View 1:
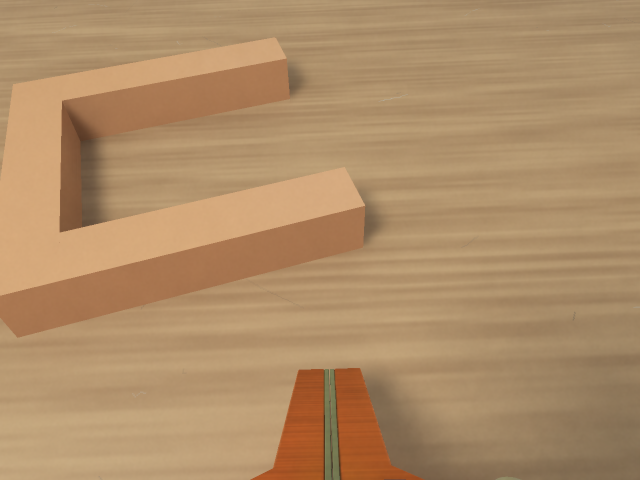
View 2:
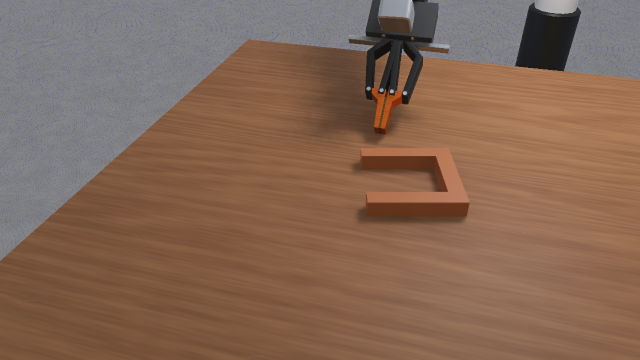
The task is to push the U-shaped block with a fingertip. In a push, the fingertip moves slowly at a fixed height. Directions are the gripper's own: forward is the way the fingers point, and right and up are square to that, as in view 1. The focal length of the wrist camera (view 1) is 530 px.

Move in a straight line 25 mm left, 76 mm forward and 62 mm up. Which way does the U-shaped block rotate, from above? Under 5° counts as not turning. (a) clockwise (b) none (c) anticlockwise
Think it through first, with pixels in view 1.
The push goes from (330, 411) to (244, 126).
In view 1, it goes mostly up.
The center of mass is at (140, 164). Projected to the push's height, it's at (138, 160).
The push's line passes right of the center of mass.
Pushing up, right of the center of mass, turns it counterclockwise.
Answer: c
